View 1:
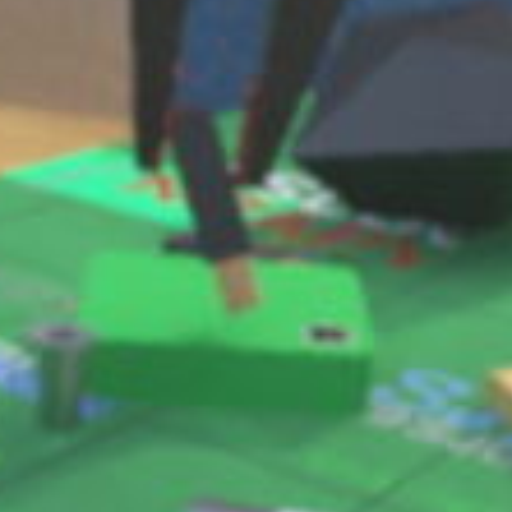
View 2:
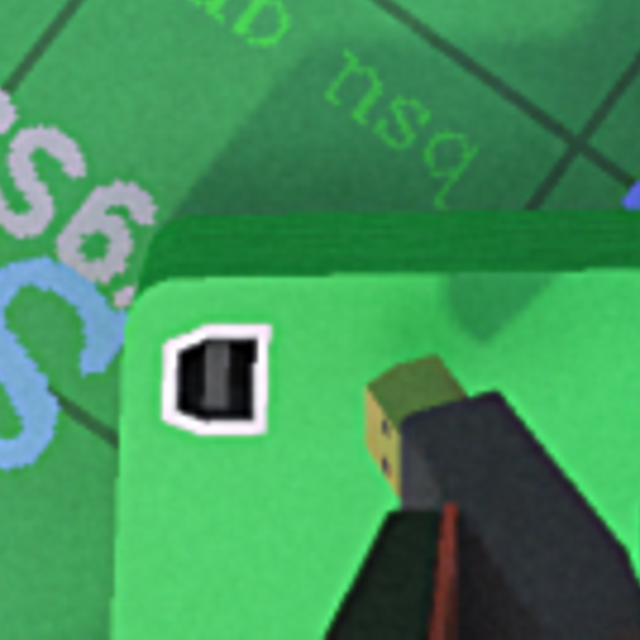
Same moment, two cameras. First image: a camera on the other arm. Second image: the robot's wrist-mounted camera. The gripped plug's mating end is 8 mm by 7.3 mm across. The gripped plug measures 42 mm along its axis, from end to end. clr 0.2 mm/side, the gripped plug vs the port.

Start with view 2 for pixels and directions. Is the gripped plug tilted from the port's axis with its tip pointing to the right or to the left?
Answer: Left

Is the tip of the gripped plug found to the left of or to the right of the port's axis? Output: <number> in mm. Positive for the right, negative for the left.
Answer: 17.8

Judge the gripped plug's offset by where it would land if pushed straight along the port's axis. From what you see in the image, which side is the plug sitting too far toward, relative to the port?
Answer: The right
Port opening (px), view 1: (329, 334)
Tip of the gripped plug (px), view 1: (243, 304)
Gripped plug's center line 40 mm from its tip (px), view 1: (189, 119)
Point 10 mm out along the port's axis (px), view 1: (333, 288)
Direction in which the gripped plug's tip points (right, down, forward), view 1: [0.26, 0.92, 0.29]
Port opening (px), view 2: (215, 379)
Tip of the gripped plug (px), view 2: (400, 403)
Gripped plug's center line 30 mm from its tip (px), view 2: (538, 604)
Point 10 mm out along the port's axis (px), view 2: (205, 441)
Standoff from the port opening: 5.5 mm
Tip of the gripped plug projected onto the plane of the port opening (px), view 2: (399, 371)
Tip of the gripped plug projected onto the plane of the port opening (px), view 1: (241, 329)
